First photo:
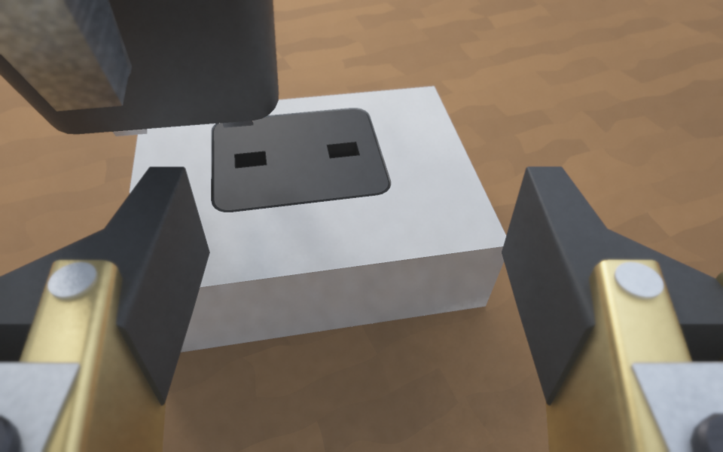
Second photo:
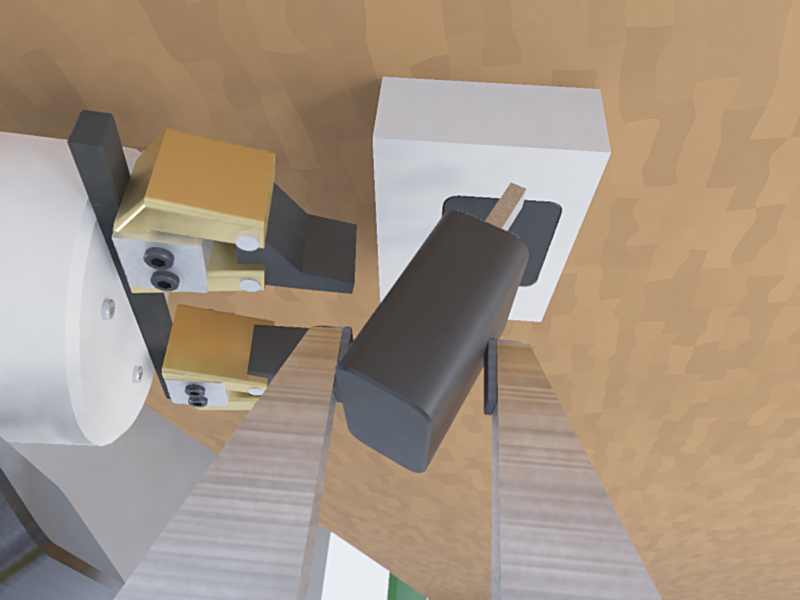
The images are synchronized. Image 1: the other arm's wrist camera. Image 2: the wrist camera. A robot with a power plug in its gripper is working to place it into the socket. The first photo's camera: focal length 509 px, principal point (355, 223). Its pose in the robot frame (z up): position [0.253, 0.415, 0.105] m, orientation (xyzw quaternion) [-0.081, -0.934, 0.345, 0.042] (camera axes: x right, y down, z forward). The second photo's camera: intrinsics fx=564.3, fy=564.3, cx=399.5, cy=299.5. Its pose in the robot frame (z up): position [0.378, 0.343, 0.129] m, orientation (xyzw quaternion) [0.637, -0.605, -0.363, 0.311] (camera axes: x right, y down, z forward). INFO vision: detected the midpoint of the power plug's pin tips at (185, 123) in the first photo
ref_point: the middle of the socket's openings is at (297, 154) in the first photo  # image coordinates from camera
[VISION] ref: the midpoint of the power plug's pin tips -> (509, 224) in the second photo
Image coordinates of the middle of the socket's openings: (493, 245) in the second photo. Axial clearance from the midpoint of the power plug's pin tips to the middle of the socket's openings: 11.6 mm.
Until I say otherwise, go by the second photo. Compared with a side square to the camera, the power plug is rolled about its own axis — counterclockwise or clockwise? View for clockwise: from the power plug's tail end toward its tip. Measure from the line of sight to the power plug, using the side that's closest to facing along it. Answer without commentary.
Counterclockwise
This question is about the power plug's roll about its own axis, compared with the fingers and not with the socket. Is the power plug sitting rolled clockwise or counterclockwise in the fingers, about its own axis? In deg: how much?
0 deg
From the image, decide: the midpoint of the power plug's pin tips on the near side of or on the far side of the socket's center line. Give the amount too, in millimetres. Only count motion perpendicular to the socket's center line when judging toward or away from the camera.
Near side, 23 mm
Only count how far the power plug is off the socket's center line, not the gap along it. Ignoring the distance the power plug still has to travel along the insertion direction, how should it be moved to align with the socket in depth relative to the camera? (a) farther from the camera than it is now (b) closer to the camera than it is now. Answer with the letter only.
a
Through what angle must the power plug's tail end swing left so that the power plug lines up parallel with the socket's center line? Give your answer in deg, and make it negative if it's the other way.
-25
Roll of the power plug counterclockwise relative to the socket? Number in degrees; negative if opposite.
0
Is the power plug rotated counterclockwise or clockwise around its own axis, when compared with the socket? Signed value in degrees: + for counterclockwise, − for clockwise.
0
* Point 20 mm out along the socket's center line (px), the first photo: (291, 81)
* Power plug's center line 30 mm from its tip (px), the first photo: (146, 36)
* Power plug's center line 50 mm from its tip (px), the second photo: (408, 386)
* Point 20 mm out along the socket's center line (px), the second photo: (494, 303)
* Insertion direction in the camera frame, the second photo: [0.09, -0.84, 0.54]
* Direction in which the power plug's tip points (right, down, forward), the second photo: [0.51, -0.73, 0.46]
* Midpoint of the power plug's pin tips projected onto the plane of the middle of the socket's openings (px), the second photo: (508, 189)
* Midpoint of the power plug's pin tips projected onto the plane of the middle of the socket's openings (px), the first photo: (197, 163)
